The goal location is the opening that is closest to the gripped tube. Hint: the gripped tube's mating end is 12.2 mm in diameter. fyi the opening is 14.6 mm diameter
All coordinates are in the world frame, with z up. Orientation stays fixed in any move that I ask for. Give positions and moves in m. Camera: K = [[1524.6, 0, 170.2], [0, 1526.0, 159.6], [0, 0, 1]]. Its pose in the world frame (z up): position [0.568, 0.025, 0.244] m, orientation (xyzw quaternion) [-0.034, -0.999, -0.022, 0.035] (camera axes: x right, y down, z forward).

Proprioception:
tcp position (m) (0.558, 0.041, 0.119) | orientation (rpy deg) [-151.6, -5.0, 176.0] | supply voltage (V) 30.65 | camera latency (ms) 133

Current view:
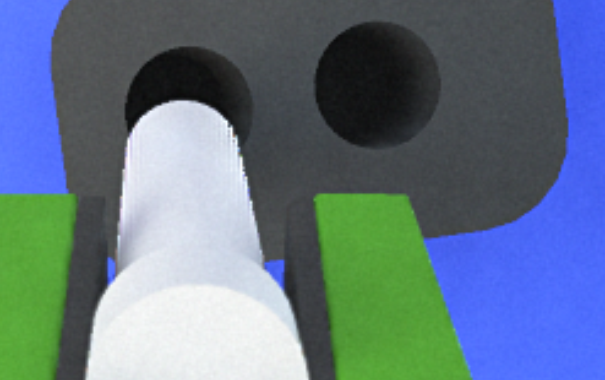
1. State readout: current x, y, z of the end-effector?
(0.558, 0.041, 0.119)
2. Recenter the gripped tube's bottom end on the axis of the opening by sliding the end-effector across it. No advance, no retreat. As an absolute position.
(0.556, 0.037, 0.119)
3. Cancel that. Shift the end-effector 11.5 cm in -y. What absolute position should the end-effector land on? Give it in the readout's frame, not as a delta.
(0.558, -0.074, 0.119)
